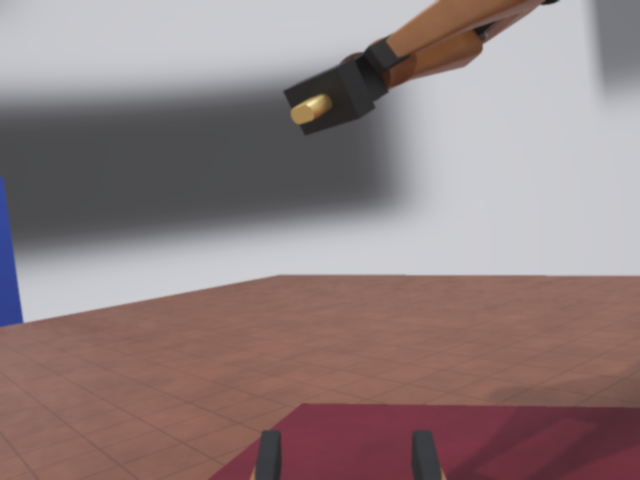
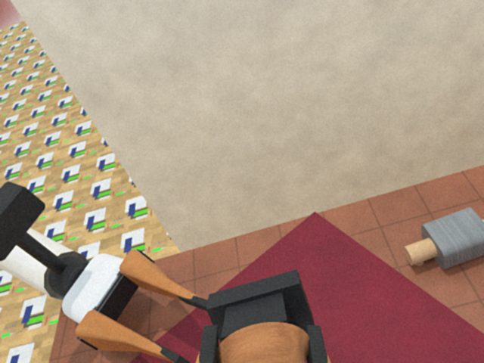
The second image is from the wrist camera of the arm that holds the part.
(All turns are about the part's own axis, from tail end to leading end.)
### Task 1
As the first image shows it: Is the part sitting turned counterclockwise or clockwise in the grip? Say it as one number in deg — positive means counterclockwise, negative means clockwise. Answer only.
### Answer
-18
